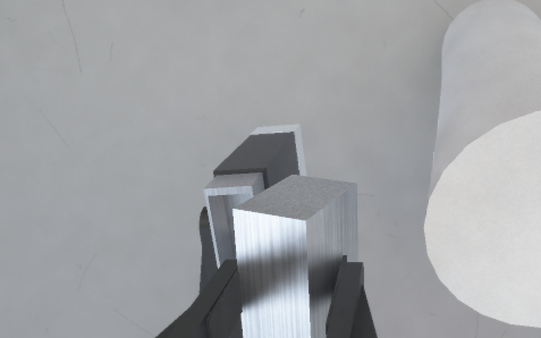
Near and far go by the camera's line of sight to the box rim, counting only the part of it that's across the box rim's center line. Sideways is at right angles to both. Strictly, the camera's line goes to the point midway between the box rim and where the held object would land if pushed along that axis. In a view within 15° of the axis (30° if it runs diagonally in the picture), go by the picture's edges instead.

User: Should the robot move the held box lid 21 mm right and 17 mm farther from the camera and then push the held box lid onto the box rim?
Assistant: No. That move goes the wrong way. Swing the held box lid's tail end 17.0° right and 9.8° closer to the camera, pivoting on its leading end. Turn it 5.1° counterclockwise, as seen from its tail end. Shift the held box lid 21 mm left and 17 mm farther from the camera. Then guide it straight on.
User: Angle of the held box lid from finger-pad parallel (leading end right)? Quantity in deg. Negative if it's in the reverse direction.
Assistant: 19.5
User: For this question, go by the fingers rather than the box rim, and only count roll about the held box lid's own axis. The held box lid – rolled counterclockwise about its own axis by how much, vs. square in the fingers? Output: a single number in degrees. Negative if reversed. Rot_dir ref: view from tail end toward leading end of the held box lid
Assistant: 0.2
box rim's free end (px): (237, 246)
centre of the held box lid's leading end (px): (326, 251)
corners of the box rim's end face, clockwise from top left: (203, 188), (251, 185), (269, 300), (224, 303)
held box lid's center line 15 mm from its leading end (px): (296, 278)
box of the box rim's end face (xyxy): [203, 185, 269, 303]
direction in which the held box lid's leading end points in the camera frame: [0.38, -0.29, 0.88]
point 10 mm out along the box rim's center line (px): (226, 262)
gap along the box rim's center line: 14 mm
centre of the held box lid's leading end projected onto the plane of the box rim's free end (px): (333, 230)
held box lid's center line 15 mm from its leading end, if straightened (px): (318, 279)
